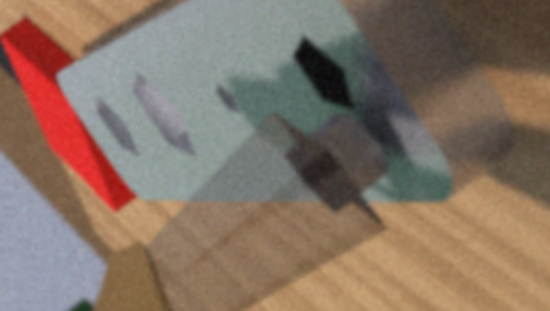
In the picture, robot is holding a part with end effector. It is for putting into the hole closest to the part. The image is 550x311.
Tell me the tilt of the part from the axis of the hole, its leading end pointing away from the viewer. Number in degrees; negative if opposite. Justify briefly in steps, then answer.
If it were straight, the part would be seen about 68° from end-on
It's seen about 80° from end-on
Its back end leans 80 - 68 = 12° away from the viewer, so its leading end points toward the viewer
Answer: -12
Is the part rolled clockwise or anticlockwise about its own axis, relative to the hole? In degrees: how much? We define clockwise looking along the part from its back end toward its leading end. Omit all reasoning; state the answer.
clockwise, 16 deg
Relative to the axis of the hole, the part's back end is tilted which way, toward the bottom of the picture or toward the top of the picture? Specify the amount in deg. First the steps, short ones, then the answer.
Leading end at (364, 138)
30 mm back along its center line: (183, 282)
If it were straight, that would be at (181, 272)
The difference has a component of 10.6 px toward the bottom of the picture
At about 7.78 px/mm, that's 10.6 / 7.78 = 1.4 mm
Its back end leans asin(1.4 / 30) = 3° that way, so its leading end points toward the top of the picture
Answer: down, 3 deg
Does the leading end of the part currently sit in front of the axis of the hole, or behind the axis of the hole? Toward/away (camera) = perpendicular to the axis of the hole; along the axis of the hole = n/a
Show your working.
Leading end at (364, 138), hole at (323, 74)
Gap along the axis ≈ 1.6 mm
Pushed straight in, it lands at (374, 131)
Its miss has a component of 4.5 px toward the viewer
Scale that way ≈ 3.05 px/mm
Offset = 4.5 / 3.05 = 1.5 mm
Answer: in front
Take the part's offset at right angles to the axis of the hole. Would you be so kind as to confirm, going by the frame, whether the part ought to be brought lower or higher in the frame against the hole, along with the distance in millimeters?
Higher, 9.9 mm
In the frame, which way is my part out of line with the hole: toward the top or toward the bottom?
bottom
